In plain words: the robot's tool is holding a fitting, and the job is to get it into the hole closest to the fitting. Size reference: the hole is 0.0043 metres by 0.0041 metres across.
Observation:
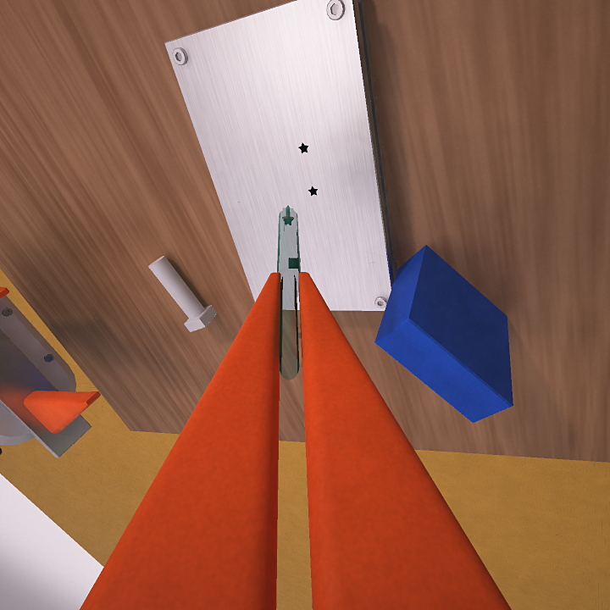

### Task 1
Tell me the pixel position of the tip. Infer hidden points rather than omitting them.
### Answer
(287, 210)
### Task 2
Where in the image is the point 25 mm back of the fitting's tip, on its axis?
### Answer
(288, 249)
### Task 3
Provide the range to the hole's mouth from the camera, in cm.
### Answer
16.6 cm
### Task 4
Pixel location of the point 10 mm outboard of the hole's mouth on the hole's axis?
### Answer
(304, 200)
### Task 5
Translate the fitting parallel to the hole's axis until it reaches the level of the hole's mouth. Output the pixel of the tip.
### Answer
(314, 181)
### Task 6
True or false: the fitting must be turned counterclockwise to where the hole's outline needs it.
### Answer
True
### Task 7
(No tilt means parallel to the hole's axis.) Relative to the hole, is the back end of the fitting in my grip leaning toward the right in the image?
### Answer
Yes
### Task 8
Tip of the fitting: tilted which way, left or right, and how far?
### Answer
22° to the left
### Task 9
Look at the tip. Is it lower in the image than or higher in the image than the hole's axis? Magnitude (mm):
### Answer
4 mm higher
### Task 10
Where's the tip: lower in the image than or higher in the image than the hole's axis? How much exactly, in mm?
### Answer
4 mm higher
